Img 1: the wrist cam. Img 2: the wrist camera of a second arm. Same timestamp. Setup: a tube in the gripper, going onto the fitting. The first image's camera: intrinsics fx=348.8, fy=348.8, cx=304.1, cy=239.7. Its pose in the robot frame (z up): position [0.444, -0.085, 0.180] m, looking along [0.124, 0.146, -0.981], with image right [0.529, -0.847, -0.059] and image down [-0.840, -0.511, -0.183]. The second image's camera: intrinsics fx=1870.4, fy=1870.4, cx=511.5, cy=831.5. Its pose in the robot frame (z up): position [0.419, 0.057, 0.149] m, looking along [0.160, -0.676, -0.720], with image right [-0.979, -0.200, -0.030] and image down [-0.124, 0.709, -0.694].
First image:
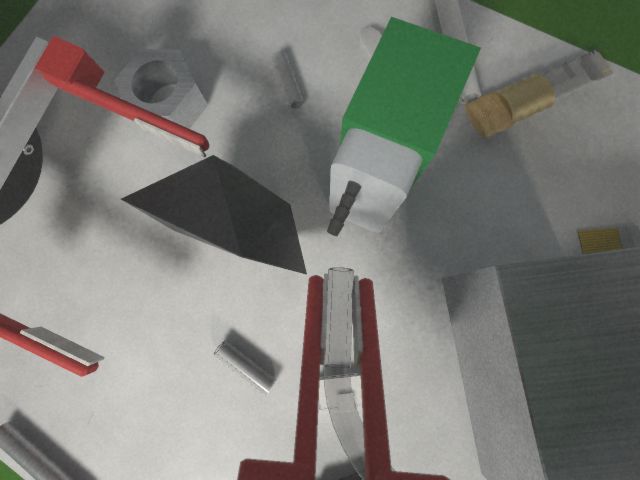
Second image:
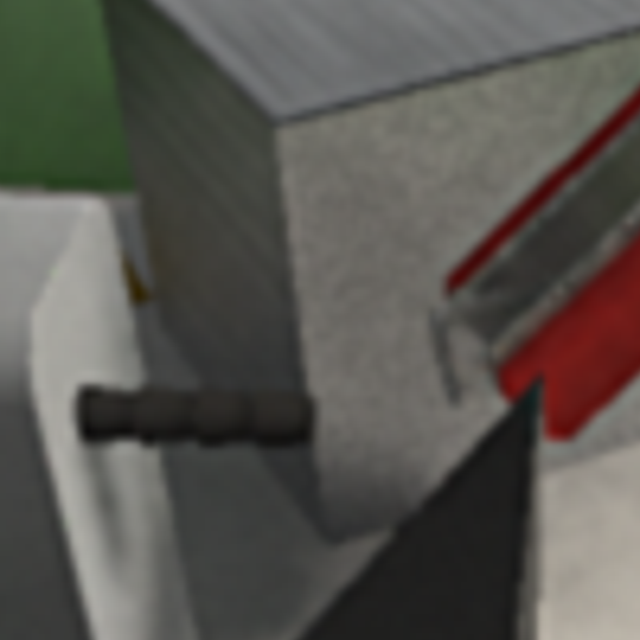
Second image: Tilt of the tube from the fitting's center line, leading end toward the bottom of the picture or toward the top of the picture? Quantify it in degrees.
Down, 14°

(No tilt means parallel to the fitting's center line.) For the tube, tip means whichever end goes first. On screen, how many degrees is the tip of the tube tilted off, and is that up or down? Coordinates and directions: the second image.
14°, down

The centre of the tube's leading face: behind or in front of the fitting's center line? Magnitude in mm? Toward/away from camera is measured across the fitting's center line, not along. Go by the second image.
Behind, 6.2 mm

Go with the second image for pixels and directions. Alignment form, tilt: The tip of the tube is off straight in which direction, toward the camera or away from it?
The tip is off straight by 16° toward the camera.

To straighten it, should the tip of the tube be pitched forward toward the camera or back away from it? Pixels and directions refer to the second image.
The tip should be pitched back away from the camera.
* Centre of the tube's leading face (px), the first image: (341, 269)
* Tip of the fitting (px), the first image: (332, 233)
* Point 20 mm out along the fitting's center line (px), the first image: (308, 284)
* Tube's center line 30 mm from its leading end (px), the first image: (337, 359)
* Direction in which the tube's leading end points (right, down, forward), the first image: [0.07, -0.97, 0.24]
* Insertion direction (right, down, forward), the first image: [0.42, -0.90, 0.14]
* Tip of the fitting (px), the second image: (313, 419)
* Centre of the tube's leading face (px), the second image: (443, 359)
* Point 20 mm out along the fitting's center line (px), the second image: (544, 424)
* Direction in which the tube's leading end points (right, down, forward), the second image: [-0.95, 0.27, -0.14]
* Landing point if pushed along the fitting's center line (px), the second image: (326, 357)
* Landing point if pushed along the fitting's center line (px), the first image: (353, 242)
